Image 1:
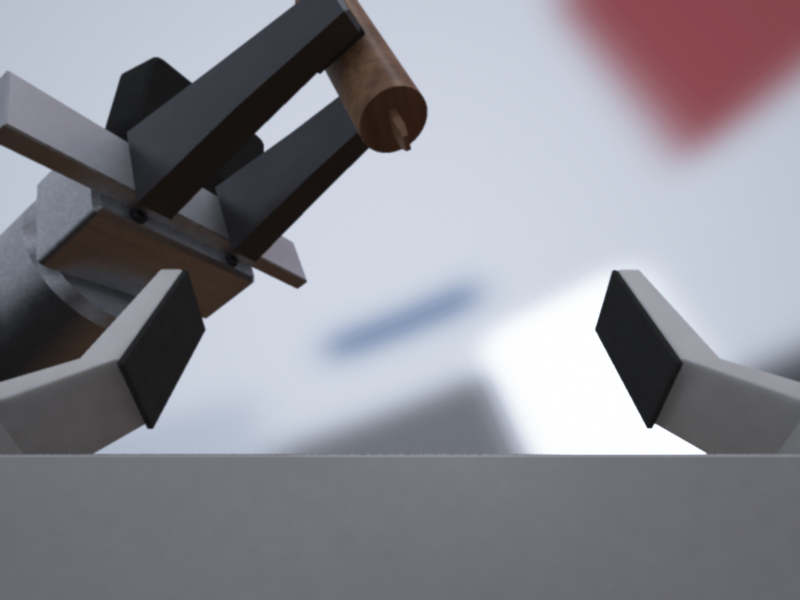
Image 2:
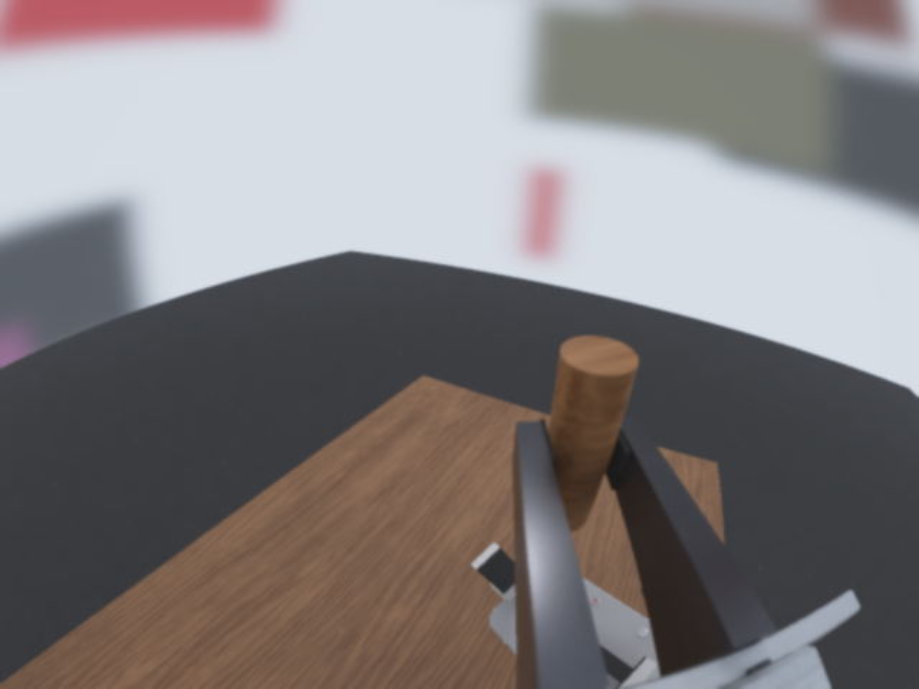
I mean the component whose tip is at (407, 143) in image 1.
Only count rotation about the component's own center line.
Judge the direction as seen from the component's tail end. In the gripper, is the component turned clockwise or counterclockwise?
Counterclockwise

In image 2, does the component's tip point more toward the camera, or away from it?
Away
